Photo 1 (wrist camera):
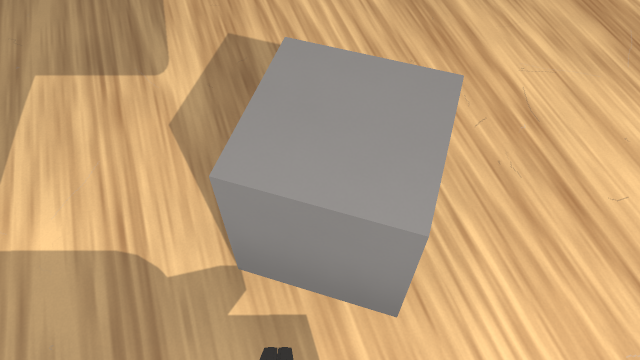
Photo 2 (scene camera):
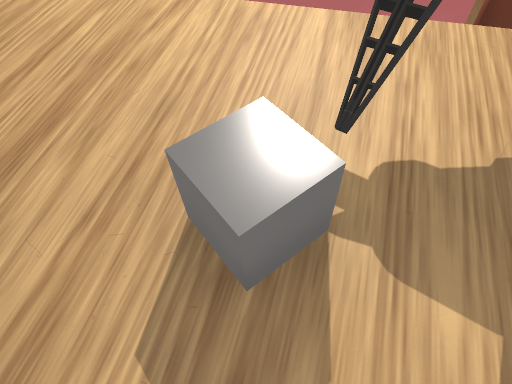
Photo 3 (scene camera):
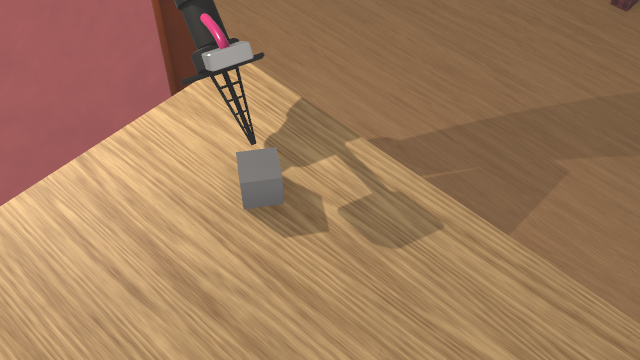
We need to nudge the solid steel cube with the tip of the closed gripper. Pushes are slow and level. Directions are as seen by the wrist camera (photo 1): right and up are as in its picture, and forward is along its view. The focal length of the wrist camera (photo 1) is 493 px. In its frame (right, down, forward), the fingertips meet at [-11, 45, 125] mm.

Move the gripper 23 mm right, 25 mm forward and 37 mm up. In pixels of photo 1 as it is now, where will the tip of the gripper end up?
[359, 206]

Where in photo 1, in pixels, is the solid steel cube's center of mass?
[342, 180]

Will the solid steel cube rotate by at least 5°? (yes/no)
yes

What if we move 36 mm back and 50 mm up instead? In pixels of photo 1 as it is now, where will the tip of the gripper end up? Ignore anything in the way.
[261, 149]

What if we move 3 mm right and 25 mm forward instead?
[296, 327]

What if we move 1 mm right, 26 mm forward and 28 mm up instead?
[290, 233]

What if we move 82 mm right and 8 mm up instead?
[601, 325]

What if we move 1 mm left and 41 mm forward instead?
[286, 313]
